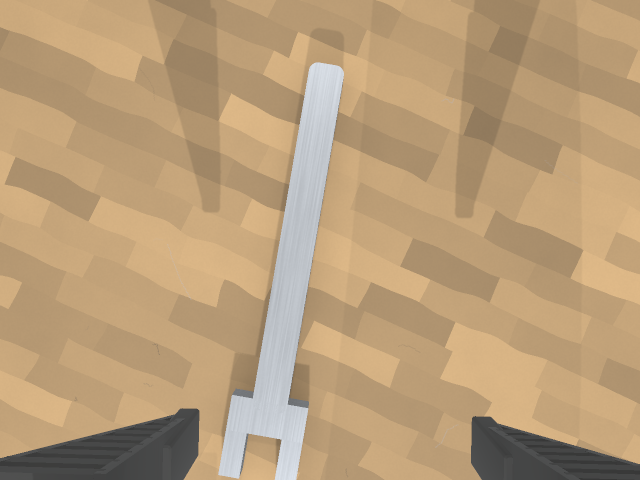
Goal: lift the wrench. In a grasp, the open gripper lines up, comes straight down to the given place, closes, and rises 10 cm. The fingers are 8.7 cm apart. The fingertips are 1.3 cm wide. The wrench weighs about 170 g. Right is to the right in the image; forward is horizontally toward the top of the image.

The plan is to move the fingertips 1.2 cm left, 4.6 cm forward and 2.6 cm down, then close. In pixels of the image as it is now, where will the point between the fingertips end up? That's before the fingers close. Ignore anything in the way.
(301, 286)

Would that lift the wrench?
No.
